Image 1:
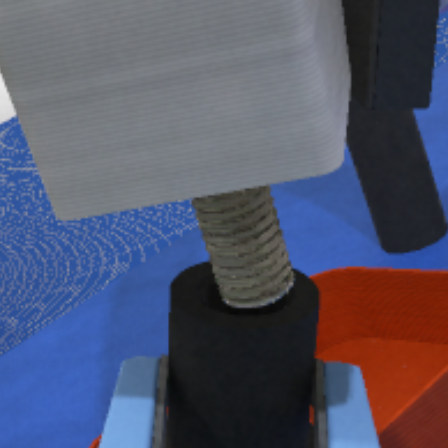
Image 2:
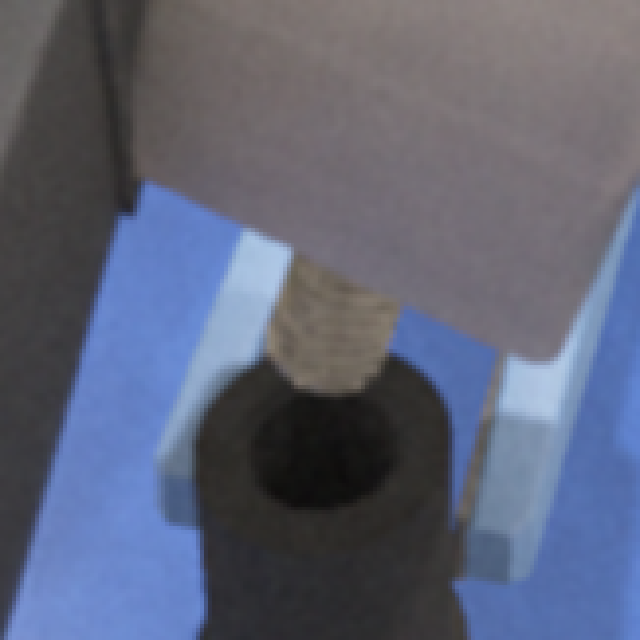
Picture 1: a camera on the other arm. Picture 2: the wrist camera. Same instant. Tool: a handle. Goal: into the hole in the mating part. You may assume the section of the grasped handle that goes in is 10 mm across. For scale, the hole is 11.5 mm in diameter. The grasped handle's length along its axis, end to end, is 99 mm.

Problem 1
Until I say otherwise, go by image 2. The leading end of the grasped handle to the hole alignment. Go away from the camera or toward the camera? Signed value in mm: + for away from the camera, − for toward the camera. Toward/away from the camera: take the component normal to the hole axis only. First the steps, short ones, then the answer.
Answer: Image 2: tip at (323, 345), hole at (323, 439)
Image 1: tip at (258, 288), hole at (245, 291)
Let g be the gap along the axis, d the offset away from image 2's camera, and s the offset to the right in image 2
s ≈ 0.3 mm
In image 2 it looks 6.9 mm out along the axis: 0.67 g + 0.74 d = 6.9
In image 1 it looks 0.5 mm out along the axis: 0.88 g - 0.45 d - 0.16 s = 0.5
Solving: g = 3.7 mm, d = 6.0 mm
Answer: -6.0

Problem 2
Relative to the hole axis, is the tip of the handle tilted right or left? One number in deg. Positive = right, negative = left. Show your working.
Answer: Tip at (323, 345)
30 mm back along its center line: (432, 47)
If it were straight, that would be at (310, 31)
The difference has a component of 121.2 px right
At about 13.8 px/mm, that's 121.2 / 13.8 = 8.8 mm
Its back end leans asin(8.8 / 30) = 17° that way, so its tip points left
Answer: -17
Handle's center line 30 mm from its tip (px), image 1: (194, 72)
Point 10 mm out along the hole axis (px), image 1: (248, 223)
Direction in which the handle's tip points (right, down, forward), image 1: [0.24, 0.77, 0.59]
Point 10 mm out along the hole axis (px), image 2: (319, 341)
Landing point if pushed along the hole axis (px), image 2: (324, 379)
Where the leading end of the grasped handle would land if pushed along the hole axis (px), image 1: (256, 313)
